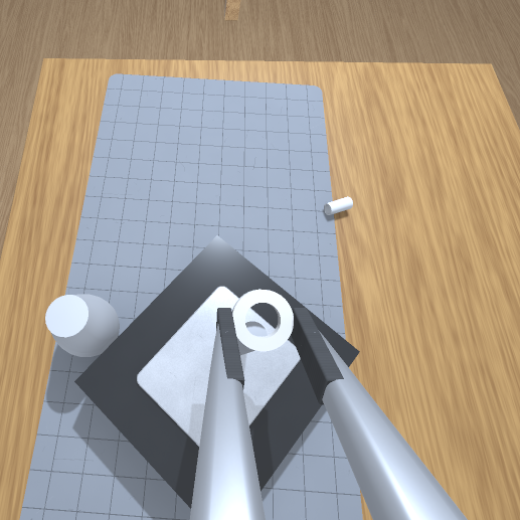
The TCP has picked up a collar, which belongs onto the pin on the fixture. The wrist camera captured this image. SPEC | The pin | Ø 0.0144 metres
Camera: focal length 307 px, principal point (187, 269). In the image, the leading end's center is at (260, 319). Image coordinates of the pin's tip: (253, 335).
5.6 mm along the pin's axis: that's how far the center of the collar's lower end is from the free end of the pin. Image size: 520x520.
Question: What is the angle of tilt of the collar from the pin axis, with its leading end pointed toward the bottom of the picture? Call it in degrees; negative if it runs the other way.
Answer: -16
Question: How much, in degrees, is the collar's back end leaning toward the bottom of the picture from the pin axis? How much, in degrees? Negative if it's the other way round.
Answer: 16
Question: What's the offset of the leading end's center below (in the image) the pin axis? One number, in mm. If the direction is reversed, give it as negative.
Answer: -7.2
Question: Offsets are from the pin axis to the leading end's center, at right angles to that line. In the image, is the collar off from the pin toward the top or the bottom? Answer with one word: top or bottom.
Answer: top
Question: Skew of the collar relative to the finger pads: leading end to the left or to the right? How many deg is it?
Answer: 0°
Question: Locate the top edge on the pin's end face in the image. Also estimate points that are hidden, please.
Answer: (252, 321)
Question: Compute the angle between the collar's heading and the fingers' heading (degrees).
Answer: 32
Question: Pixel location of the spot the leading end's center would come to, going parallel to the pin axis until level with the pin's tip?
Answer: (258, 321)
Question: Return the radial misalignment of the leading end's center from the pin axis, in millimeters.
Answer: 7.9
